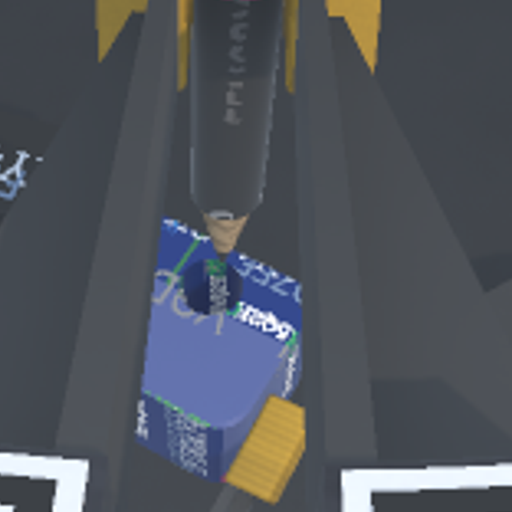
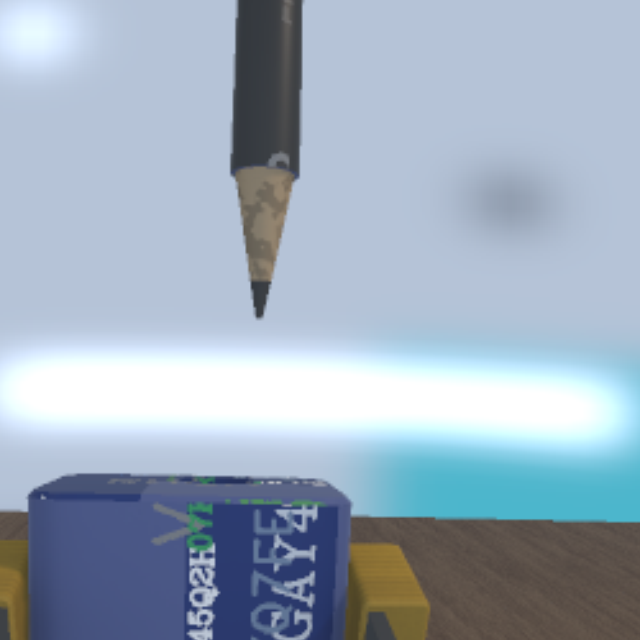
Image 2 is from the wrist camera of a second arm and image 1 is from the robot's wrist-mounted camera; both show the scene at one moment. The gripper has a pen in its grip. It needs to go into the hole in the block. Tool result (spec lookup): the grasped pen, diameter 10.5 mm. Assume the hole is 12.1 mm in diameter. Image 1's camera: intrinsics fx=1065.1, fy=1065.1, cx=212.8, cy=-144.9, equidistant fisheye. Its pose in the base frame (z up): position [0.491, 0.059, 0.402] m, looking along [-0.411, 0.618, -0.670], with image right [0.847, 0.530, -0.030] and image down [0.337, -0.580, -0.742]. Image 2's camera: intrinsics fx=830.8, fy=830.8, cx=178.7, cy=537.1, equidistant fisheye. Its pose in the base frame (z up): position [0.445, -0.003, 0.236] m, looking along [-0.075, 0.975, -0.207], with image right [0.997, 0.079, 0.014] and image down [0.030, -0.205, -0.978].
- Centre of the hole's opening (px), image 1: [210, 286]
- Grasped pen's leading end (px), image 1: [222, 260]
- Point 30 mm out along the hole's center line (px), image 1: [209, 203]
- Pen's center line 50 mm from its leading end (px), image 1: [233, 75]
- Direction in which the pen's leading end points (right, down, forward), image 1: [-0.02, 0.76, 0.65]
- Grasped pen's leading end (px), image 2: [259, 318]
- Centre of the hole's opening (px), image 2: [216, 480]
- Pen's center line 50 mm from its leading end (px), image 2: [269, 18]
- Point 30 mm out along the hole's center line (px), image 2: [220, 291]
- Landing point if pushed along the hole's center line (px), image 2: [255, 484]
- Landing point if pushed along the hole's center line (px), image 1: [221, 325]
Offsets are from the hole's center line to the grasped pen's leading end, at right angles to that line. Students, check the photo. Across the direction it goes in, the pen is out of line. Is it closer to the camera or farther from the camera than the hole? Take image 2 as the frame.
Closer
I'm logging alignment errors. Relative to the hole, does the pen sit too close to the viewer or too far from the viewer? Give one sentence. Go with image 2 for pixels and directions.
It sits too close to the viewer.
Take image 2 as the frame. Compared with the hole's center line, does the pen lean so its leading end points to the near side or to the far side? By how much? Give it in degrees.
0 deg
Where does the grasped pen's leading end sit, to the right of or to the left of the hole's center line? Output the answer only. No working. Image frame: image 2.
Right
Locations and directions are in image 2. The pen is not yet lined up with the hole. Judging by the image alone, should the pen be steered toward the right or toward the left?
Toward the left
